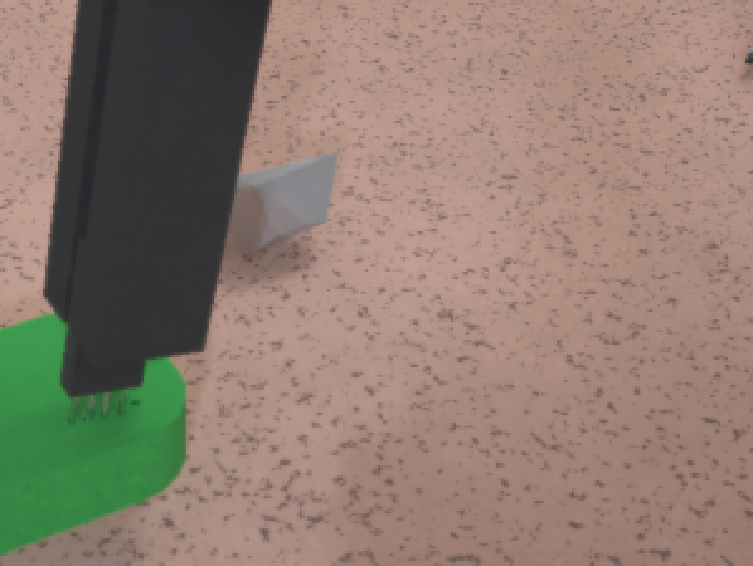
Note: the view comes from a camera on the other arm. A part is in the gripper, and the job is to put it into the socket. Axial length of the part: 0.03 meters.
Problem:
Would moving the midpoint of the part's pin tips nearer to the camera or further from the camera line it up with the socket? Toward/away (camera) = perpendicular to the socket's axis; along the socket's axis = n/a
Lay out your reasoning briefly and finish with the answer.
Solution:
Bottom at [96, 418], socket at [111, 409]
Gap along the axis ≈ 0.9 mm
Pushed straight in, it lands at [96, 423]
Its miss has a component of 13.3 px nearer to the camera
Scale that way ≈ 4.53 px/mm
Offset = 13.3 / 4.53 = 2.9 mm
Answer: further
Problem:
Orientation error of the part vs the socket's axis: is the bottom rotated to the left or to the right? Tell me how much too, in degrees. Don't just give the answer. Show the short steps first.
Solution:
Bottom at [96, 418]
10 mm back along its center line: [104, 360]
If it were straight, that would be at [93, 363]
The difference has a component of 11.0 px to the right
At about 7.26 px/mm, that's 11.0 / 7.26 = 1.5 mm
Its back end leans asin(1.5 / 10) = 9° that way, so its bottom points to the left
Answer: left, 9°
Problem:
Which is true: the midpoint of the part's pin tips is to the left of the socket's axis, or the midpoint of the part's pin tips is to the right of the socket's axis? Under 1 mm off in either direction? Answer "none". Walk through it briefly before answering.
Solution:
Bottom at [96, 418], socket at [111, 409]
Gap along the axis ≈ 0.9 mm
Pushed straight in, it lands at [96, 423]
Its miss has a component of 16.1 px to the left
Scale that way ≈ 6.98 px/mm
Offset = 16.1 / 6.98 = 2.3 mm
Answer: left
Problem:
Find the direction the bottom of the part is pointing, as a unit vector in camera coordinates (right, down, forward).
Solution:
[-0.16, 0.86, 0.49]
